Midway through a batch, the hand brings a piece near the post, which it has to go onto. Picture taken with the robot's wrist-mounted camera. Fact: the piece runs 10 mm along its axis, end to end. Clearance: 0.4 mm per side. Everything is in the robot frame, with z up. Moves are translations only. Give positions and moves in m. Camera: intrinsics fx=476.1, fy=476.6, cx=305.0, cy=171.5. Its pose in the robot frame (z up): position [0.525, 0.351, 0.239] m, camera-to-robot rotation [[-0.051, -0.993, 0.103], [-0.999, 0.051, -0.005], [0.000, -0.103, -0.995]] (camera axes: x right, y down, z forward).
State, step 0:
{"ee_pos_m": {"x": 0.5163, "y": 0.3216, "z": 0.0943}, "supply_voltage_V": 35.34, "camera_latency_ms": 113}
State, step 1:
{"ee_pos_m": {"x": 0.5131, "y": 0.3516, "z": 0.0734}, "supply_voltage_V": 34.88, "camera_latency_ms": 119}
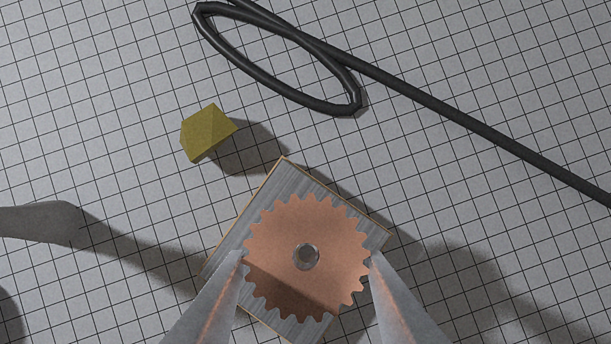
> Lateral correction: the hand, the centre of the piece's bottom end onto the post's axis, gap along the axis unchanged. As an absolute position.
{"x": 0.5129, "y": 0.3513, "z": 0.0734}

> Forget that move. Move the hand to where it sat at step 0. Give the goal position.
{"x": 0.5163, "y": 0.3216, "z": 0.0943}
